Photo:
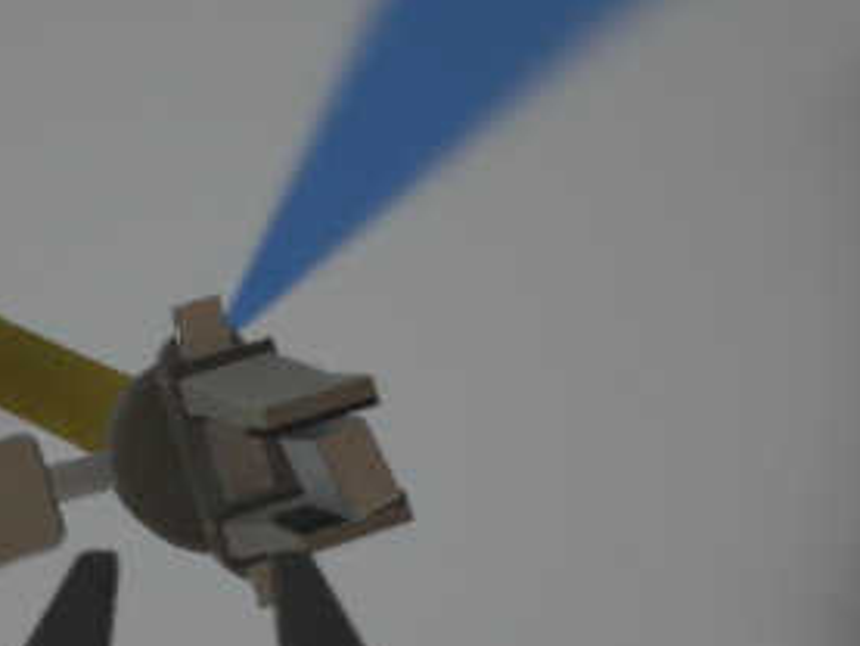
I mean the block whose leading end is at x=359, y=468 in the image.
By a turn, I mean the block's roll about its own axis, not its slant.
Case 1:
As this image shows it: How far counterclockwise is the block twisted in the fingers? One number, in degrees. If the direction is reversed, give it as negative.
10.4
